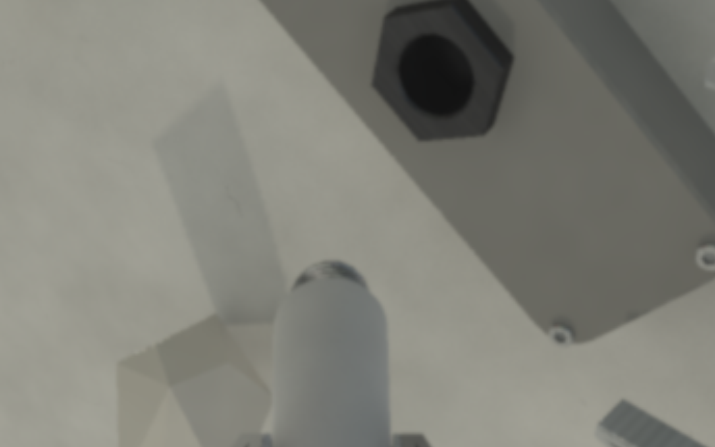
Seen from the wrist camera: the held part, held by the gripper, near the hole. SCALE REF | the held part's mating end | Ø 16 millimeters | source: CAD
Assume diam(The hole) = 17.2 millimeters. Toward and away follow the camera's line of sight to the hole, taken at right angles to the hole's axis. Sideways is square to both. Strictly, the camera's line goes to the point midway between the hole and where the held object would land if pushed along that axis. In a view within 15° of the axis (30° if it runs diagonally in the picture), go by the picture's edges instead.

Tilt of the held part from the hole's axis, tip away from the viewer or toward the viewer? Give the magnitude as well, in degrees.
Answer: 32° away
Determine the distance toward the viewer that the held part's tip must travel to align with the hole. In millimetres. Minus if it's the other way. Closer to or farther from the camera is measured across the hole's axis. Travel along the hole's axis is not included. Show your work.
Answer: Tip at (330, 297), hole at (433, 77)
Gap along the axis ≈ 45.7 mm
Pushed straight in, it lands at (435, 187)
Its miss has a component of 72.1 px away from the viewer
Scale that way ≈ 3.84 px/mm
Offset = 72.1 / 3.84 = 18.8 mm
Final answer: 18.8
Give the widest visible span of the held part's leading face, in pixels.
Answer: 74
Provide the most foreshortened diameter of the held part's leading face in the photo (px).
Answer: 68
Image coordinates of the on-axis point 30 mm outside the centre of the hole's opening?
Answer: (361, 141)
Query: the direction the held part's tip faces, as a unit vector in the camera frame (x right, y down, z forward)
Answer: [0.00, -0.49, 0.87]
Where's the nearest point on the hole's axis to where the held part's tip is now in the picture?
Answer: (317, 180)
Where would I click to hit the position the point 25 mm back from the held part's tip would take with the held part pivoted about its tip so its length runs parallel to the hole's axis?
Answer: (259, 371)
